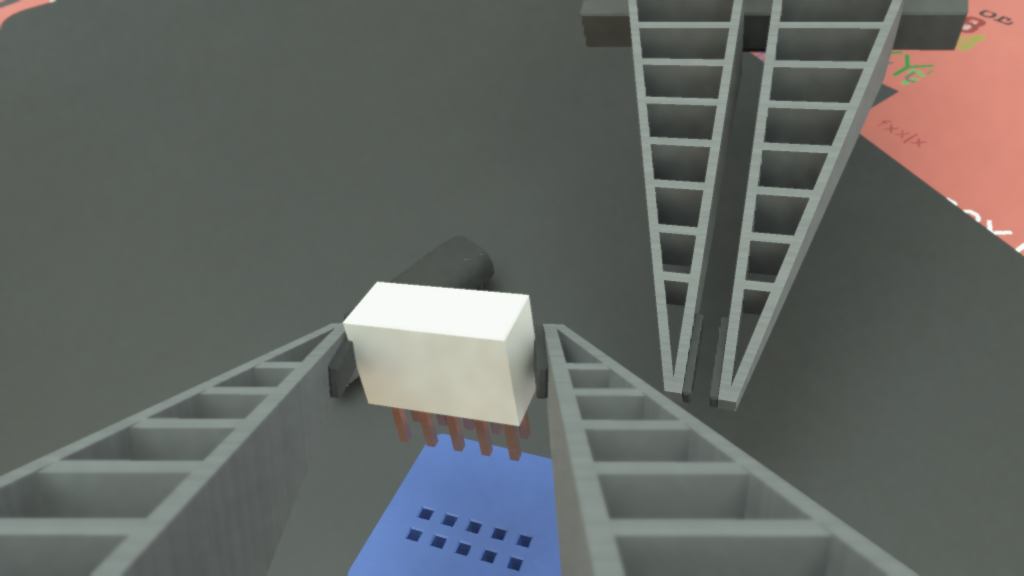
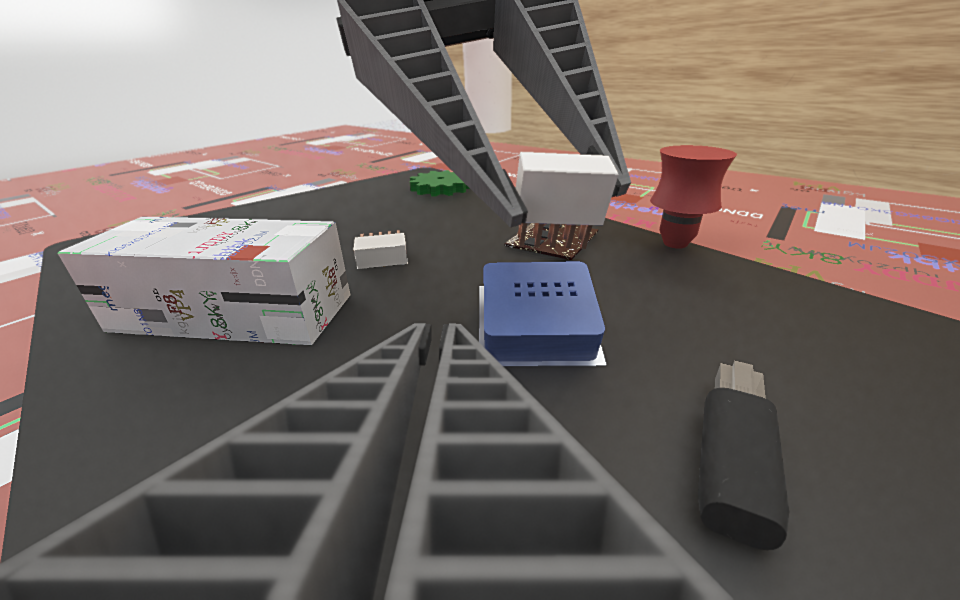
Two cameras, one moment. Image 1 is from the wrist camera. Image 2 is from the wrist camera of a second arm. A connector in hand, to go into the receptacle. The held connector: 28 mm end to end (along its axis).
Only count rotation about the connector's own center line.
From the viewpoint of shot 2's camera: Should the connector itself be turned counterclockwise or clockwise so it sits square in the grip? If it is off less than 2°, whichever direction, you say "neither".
Counterclockwise

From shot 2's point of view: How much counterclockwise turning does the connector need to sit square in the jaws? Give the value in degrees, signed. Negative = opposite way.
+19

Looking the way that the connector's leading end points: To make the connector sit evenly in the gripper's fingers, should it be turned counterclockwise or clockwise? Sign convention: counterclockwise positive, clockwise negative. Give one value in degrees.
+19

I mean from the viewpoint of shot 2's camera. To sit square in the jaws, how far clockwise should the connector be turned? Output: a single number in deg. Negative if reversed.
-19

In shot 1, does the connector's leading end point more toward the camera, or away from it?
Away
